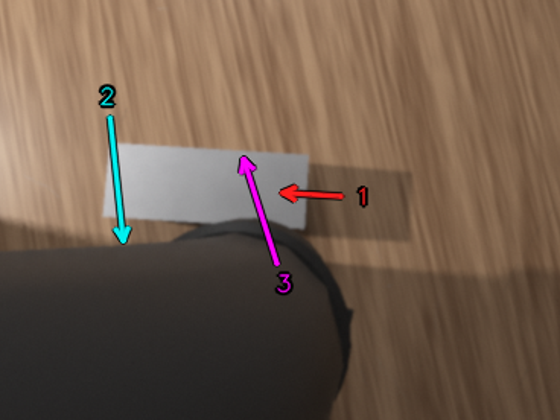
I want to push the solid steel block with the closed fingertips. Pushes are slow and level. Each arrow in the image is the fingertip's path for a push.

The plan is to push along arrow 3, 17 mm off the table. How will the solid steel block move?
It slides, and turns counterclockwise by about 45° (seen from above).

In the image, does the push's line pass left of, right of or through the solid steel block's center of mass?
Right of it
